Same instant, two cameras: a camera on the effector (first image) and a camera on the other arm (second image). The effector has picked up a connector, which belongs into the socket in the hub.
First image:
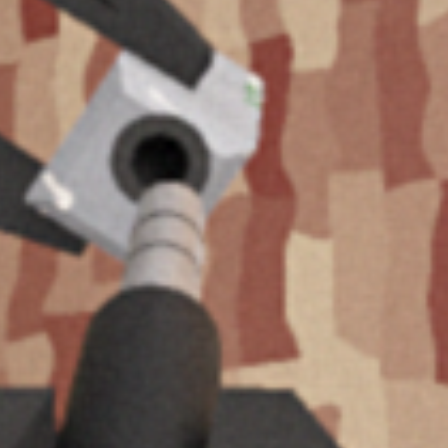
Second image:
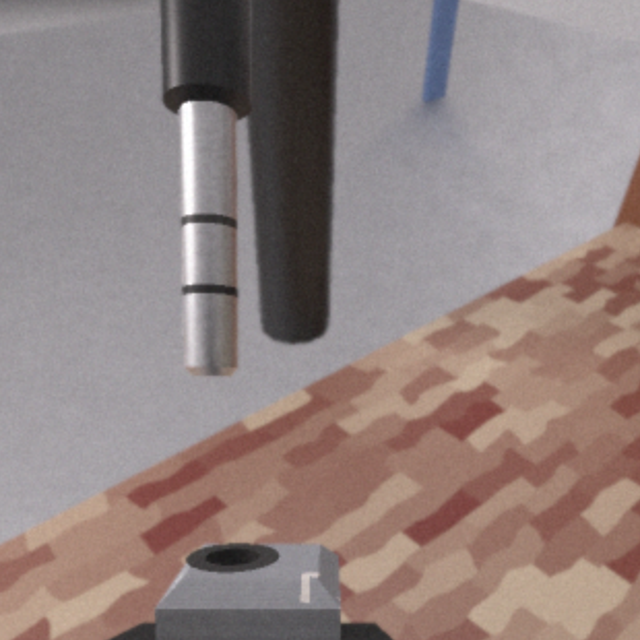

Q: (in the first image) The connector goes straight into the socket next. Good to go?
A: No. Swing the connector's tail end 2.6° left and 2.4° toward the top of the picture, pivoting on its tip. Shift the connector 3.0 mm left and 0.6 mm toward the bottom of the picture. Then slide it straight in.
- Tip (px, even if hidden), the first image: (170, 212)
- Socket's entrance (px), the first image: (160, 162)
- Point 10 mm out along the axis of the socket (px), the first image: (151, 186)
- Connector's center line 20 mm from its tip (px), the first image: (159, 294)
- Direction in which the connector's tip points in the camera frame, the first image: [-0.04, -0.24, 0.97]
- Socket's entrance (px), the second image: (233, 556)
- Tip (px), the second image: (211, 376)
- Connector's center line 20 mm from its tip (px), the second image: (209, 198)
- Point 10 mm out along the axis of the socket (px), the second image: (230, 475)
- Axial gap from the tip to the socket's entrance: 21.5 mm
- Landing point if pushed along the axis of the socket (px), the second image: (217, 551)
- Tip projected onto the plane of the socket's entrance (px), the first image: (188, 156)
